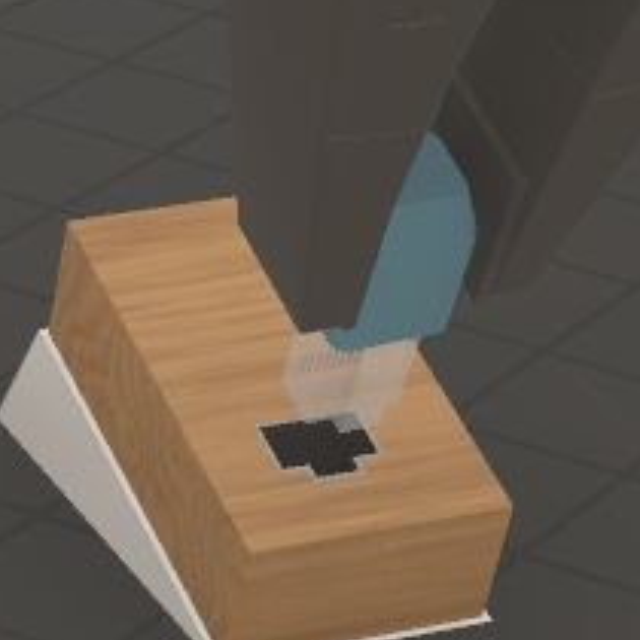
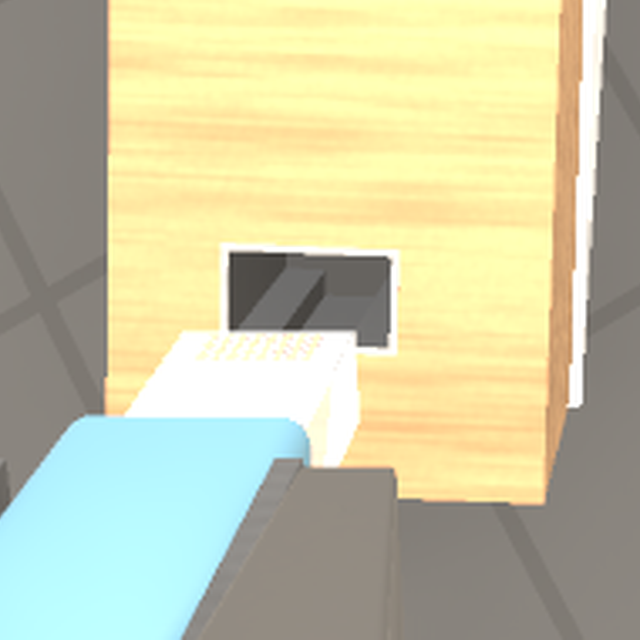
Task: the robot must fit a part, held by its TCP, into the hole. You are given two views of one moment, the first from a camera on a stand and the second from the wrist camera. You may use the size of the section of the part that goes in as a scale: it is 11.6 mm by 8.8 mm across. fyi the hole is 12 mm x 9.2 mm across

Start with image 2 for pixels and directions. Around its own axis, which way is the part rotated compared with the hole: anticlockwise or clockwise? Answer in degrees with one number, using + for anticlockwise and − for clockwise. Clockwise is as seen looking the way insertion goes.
3
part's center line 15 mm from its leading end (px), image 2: [196, 508]
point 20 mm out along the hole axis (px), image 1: [349, 308]
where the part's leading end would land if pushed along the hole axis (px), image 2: [308, 323]
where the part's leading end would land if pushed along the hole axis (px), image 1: [325, 451]
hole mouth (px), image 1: [318, 440]
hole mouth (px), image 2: [309, 299]
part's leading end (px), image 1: [338, 393]
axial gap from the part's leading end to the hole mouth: 8.9 mm

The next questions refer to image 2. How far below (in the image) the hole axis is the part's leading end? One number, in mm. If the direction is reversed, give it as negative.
1.8
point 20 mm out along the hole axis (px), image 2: [219, 423]
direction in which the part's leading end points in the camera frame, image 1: [-0.17, 0.63, 0.75]

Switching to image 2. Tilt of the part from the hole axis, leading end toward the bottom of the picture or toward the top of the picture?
up

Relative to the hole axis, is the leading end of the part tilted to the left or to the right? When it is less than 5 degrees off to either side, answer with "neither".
neither
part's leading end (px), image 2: [273, 374]

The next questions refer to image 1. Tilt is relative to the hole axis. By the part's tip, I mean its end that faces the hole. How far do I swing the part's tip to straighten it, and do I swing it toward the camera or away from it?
5°, toward the camera

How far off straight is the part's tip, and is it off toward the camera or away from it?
5°, away from the camera
